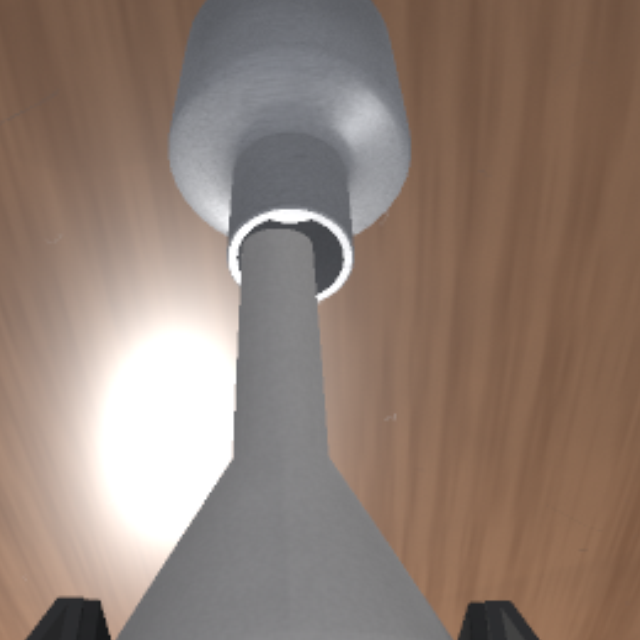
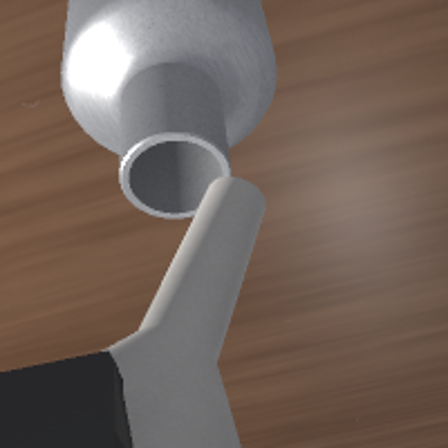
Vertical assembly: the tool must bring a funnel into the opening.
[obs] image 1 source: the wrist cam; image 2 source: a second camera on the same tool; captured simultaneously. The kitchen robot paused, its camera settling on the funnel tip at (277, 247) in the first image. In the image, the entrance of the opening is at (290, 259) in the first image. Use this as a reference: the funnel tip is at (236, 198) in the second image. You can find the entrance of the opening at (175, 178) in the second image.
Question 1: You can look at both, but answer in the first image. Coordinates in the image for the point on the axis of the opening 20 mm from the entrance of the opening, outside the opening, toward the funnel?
(290, 340)
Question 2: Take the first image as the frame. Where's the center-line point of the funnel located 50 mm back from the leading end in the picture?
(282, 584)
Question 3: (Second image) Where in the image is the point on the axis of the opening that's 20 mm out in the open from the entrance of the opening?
(180, 252)
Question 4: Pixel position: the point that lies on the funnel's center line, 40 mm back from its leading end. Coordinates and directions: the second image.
(160, 388)
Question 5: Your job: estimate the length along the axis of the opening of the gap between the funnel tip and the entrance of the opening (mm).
11.7 mm
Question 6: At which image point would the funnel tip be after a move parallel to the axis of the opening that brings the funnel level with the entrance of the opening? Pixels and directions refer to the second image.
(231, 157)
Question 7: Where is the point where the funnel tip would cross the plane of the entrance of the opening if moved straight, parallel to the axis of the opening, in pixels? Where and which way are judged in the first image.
(277, 203)
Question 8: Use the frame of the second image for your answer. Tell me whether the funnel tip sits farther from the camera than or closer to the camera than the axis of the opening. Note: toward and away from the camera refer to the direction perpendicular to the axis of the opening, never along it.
closer
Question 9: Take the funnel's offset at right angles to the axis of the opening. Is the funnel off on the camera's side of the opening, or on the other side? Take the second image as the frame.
the camera's side
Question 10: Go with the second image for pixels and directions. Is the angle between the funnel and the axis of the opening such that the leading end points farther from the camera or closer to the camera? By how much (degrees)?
closer, 5°
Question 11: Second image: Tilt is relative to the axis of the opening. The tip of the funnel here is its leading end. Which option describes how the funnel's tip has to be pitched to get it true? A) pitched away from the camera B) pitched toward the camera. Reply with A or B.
A
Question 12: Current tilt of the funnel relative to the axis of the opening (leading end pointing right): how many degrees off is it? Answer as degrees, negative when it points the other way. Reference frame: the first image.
-1
